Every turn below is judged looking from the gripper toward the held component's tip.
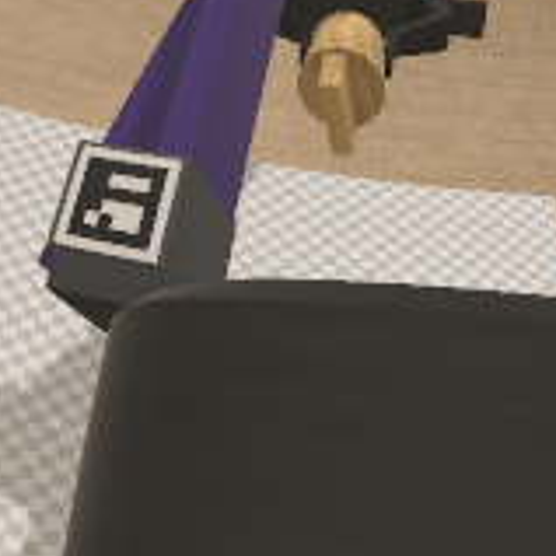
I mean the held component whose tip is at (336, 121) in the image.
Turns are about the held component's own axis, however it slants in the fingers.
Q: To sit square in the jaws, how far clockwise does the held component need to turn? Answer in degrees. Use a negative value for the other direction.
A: -12
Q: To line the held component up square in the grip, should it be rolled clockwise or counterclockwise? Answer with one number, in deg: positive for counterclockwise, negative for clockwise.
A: +12
